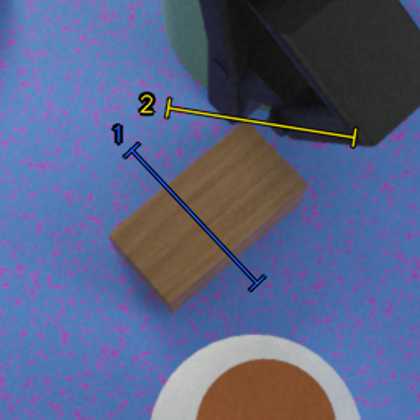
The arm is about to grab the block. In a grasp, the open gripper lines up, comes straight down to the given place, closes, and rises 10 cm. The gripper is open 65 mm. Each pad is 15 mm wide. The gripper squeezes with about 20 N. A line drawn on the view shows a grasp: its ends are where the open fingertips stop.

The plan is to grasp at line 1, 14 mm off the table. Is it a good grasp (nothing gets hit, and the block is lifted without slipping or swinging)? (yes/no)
yes
